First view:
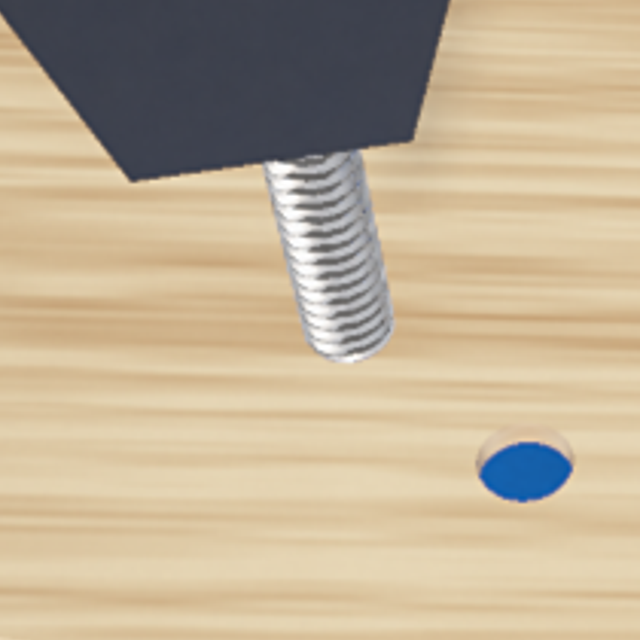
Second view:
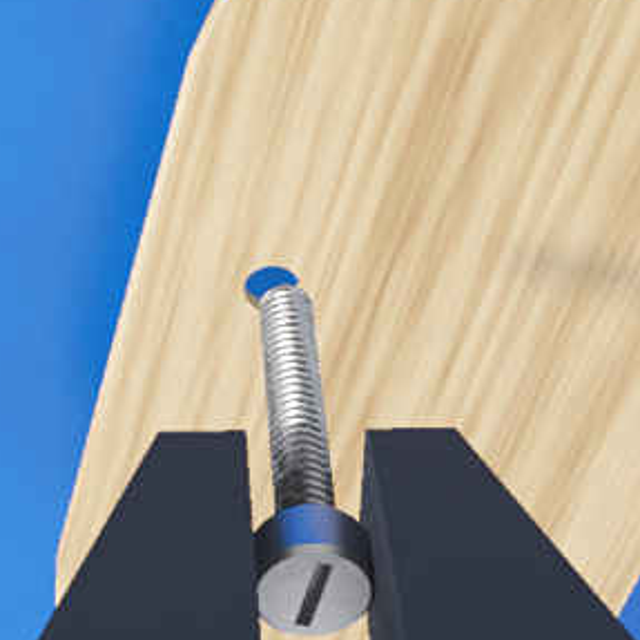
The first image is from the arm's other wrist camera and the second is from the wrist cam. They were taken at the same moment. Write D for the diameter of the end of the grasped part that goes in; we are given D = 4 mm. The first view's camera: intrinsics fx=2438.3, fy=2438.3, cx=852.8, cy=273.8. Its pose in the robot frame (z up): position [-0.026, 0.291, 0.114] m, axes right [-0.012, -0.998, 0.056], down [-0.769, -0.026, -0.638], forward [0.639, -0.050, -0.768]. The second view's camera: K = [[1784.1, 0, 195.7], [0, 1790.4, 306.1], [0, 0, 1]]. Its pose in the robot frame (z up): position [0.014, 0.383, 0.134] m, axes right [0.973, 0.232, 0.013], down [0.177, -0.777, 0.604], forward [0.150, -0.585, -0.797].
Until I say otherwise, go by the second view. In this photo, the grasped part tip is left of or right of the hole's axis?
Right
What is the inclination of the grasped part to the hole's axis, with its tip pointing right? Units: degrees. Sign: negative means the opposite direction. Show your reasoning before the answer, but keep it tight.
Tip at (285, 305)
20 mm back along its center line: (302, 485)
If it were straight, that would be at (302, 493)
The difference has a component of 1.4 px right
At about 15.56 px/mm, that's 1.4 / 15.56 = 0.1 mm
Its tail end leans asin(0.1 / 20) = 0° that way
Answer: 0
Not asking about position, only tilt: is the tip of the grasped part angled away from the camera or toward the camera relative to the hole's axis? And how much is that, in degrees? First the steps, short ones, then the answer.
Tip at (285, 305)
20 mm back along its center line: (302, 485)
If it were straight, that would be at (302, 493)
The difference has a component of 8.1 px toward the camera
At about 11.44 px/mm, that's 8.1 / 11.44 = 0.7 mm
Its tail end leans asin(0.7 / 20) = 2° that way, so its tip points away from the camera
Answer: Away, 2°
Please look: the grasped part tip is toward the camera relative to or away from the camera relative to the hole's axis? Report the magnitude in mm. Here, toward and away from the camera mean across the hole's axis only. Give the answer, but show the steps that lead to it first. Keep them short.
The second view: tip at (285, 305), hole at (271, 289)
The first view: tip at (350, 329), hole at (525, 461)
Let g be the gap along the axis, d the offset away from the second view's camera, and s the offset to the right in the second view
s ≈ 0.9 mm
In the second view it looks 1.3 mm out along the axis: 0.6 g + 0.8 d = 1.3
In the first view it looks -7.0 mm across the axis (right is positive): 0.98 d - 0.19 s = -7.0
Solving: g = 11.5 mm, d = -7.0 mm
Answer: Toward, 7.0 mm
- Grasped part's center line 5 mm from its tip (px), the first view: (333, 256)
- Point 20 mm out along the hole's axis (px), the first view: (502, 180)
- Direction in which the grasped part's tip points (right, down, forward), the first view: [-0.02, 0.63, 0.77]
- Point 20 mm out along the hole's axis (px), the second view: (284, 455)
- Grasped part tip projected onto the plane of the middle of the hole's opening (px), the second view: (277, 217)
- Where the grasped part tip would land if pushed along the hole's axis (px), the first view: (375, 482)
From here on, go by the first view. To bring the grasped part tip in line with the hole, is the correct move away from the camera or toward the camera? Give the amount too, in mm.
0.0 mm
